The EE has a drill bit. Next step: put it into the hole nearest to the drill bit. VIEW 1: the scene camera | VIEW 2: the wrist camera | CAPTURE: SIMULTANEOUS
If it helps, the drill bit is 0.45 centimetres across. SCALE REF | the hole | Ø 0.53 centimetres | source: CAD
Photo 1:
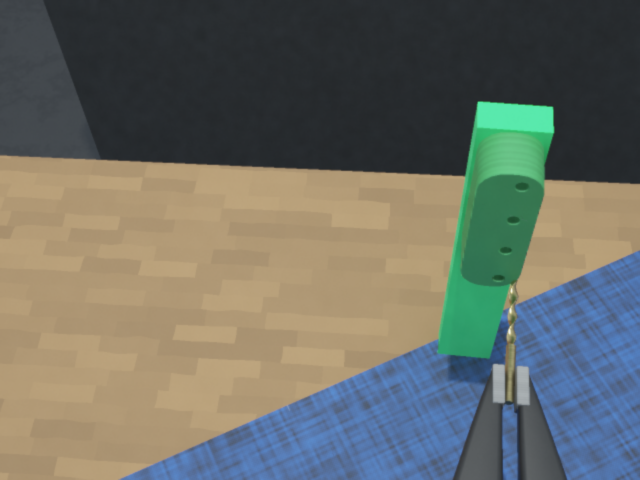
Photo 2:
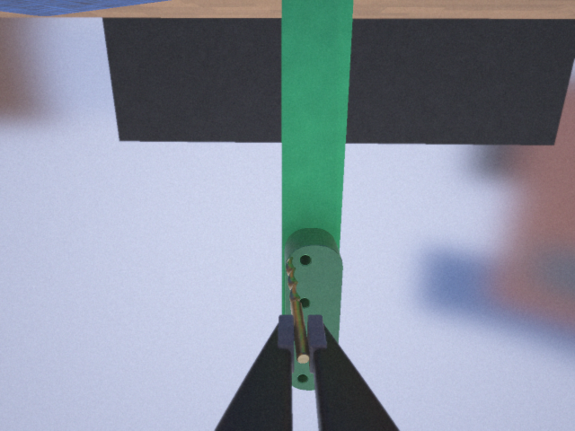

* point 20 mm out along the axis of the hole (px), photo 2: [308, 281]
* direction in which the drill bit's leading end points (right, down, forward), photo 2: [-0.06, -0.39, 0.92]
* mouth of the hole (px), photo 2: [305, 260]
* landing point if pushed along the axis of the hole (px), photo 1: [514, 280]
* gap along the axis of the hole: 0.9 mm
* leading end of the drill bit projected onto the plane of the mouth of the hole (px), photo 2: [289, 259]
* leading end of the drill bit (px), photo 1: [514, 281]
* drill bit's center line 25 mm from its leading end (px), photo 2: [294, 290]
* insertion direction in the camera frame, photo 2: [-0.02, -0.33, 0.94]
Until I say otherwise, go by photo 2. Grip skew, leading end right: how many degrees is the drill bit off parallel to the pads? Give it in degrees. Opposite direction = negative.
-3.5
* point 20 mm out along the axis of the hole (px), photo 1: [498, 315]
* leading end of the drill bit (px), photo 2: [290, 260]
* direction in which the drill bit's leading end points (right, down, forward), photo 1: [0.17, -0.78, 0.60]
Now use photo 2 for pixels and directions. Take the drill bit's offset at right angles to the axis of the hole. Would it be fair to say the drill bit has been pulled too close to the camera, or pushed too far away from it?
pulled
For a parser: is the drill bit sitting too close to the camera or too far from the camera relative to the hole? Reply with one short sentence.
It is too close to the camera.
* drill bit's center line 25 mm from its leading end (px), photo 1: [512, 326]
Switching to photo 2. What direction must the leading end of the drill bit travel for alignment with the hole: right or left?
right
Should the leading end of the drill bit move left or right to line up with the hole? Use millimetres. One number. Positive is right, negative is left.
7.3
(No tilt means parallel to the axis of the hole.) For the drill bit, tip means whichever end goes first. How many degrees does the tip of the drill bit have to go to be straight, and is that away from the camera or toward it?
3.6°, away from the camera
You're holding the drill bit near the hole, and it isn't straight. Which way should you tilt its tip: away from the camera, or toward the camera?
away
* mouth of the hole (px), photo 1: [498, 278]
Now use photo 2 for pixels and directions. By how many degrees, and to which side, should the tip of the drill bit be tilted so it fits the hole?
2.1° to the right
